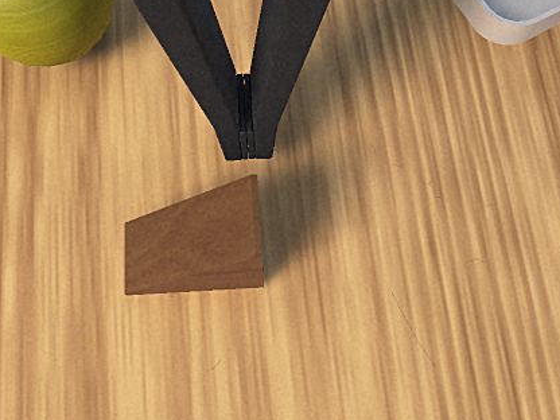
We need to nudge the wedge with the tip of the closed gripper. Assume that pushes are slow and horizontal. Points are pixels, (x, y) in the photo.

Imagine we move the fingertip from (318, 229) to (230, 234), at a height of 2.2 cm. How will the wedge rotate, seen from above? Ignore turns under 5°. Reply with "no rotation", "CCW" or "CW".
no rotation
